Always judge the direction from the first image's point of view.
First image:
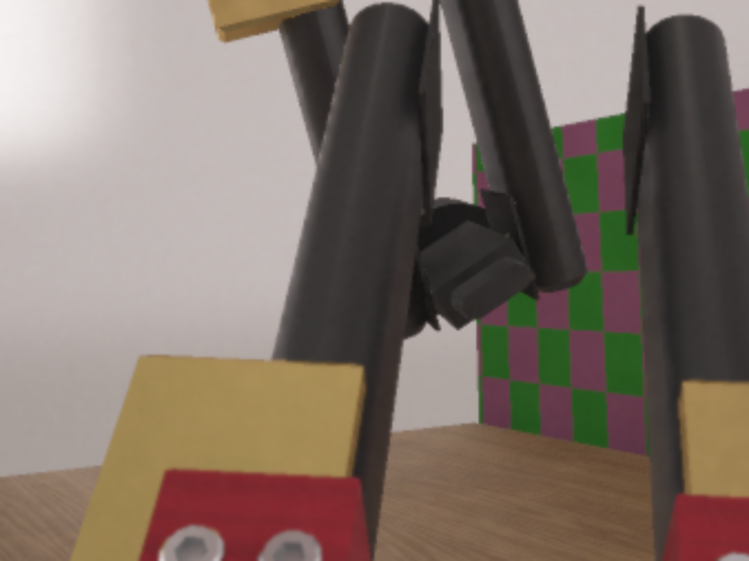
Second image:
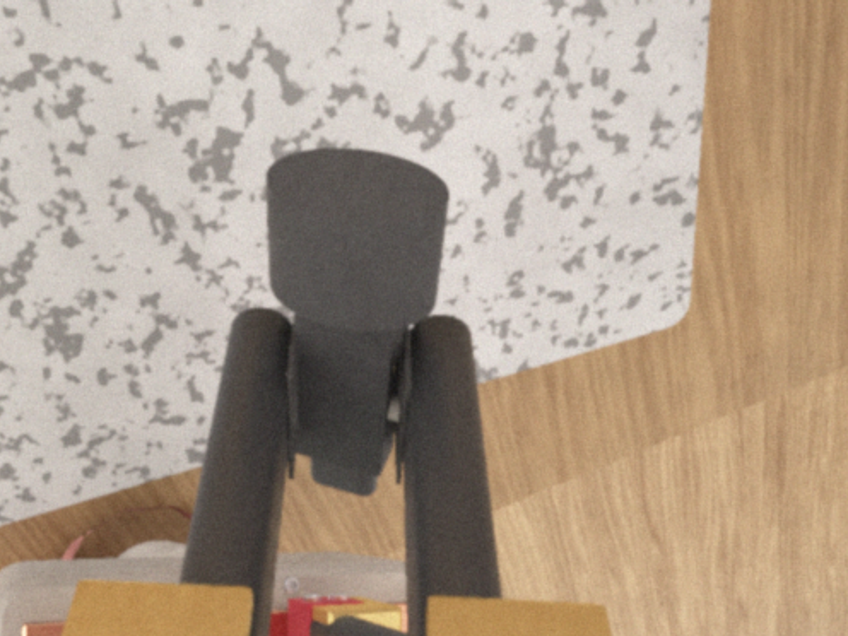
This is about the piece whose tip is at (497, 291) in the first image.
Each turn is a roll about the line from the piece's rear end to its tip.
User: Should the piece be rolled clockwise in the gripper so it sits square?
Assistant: Yes
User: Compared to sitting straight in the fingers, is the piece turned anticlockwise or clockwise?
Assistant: Anticlockwise
